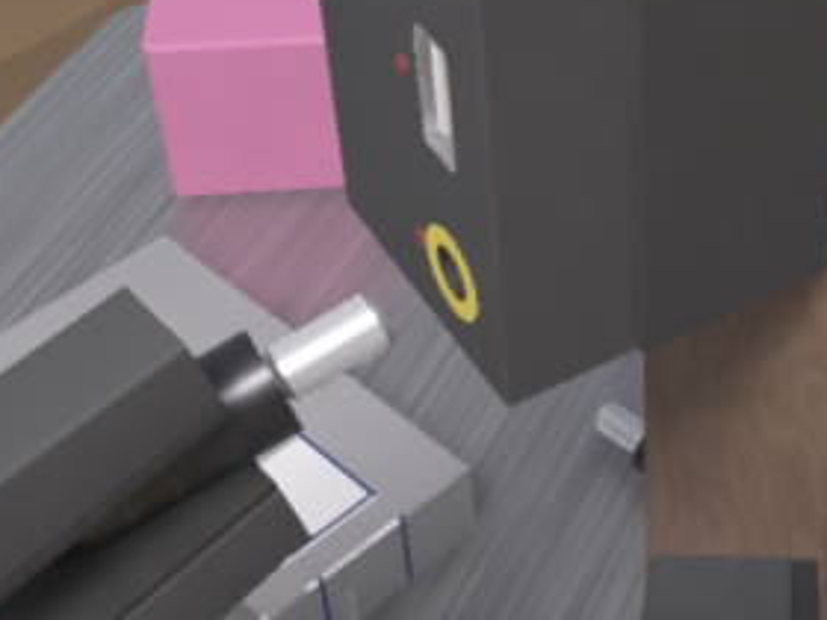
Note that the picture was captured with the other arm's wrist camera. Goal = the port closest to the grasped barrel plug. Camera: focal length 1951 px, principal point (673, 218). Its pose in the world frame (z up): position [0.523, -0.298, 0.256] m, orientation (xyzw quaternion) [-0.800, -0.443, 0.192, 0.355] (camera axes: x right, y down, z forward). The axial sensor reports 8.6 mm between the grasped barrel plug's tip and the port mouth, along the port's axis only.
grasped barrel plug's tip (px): (383, 315)
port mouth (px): (451, 273)
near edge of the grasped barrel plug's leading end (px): (384, 315)
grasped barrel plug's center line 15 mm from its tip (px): (235, 402)
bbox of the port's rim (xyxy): [436, 243, 466, 302]
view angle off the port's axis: 73°
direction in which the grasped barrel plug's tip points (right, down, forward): [0.84, -0.50, 0.20]
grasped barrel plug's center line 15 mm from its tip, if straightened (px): (227, 381)
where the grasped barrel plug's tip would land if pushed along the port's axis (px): (467, 280)

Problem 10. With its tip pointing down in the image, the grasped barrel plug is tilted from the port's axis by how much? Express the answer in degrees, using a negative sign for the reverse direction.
-8

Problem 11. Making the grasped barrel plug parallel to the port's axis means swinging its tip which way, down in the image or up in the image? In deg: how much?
down, 8°

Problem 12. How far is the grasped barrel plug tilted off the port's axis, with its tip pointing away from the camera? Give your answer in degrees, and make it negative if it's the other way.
-12

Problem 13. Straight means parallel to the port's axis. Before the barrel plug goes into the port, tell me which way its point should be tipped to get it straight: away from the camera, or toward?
Away

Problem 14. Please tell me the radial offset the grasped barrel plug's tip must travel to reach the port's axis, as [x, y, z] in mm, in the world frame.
[-3.3, 0.0, -1.8]

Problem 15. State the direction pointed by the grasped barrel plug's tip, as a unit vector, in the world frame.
[0.04, 0.97, 0.24]

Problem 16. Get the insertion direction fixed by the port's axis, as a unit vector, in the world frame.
[-0.01, 1.00, 0.00]

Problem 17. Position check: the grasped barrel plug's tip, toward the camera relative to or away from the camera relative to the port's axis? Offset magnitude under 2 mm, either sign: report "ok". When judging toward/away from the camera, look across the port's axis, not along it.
toward

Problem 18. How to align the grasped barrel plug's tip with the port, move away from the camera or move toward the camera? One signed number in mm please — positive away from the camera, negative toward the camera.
3.6

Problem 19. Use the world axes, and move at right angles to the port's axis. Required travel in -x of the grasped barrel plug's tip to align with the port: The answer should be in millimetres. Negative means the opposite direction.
3.3
